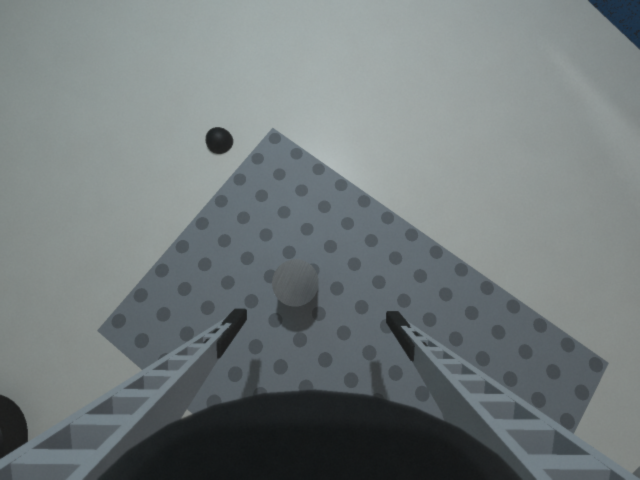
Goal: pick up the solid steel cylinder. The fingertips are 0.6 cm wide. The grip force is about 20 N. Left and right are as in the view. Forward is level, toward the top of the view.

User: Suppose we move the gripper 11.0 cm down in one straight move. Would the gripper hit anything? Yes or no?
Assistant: Yes

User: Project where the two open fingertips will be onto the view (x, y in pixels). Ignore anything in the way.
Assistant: [275, 300] and [358, 301]

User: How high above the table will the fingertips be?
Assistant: -2.6 cm

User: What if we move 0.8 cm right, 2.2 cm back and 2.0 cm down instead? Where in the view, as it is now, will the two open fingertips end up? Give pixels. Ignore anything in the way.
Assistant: [263, 341] and [389, 343]

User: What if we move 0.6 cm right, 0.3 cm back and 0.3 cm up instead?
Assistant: [255, 319] and [396, 321]

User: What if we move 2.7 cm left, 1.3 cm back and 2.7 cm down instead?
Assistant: [221, 326] and [341, 328]

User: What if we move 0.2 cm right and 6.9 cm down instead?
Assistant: [269, 304] and [367, 305]
